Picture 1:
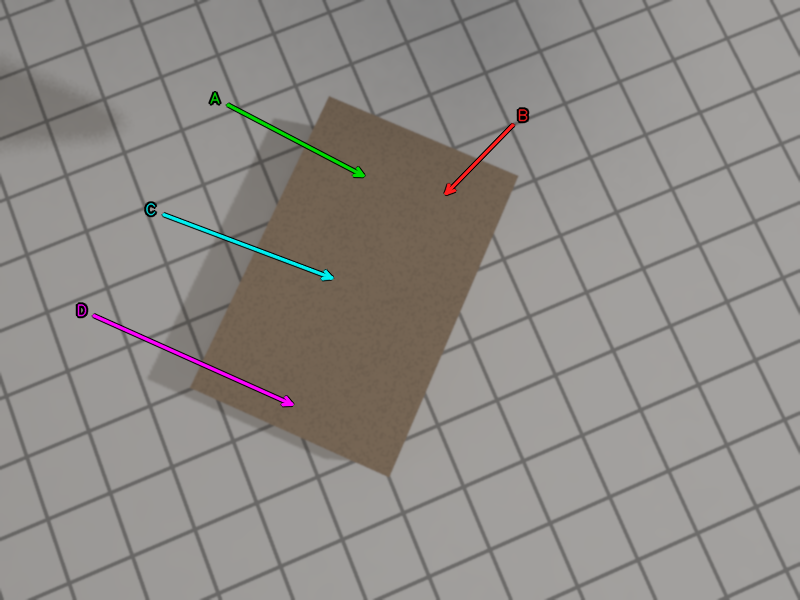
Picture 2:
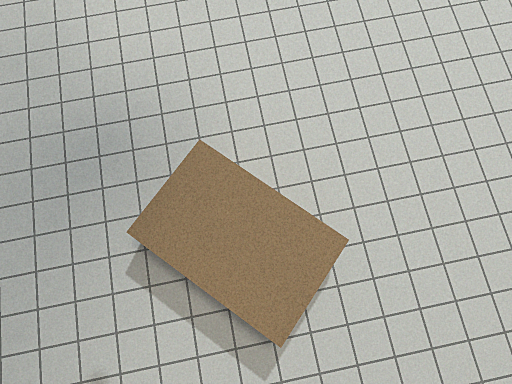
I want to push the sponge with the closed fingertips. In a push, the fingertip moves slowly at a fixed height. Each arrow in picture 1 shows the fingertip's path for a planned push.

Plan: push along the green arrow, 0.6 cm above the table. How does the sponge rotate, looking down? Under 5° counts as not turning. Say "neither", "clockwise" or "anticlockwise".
clockwise
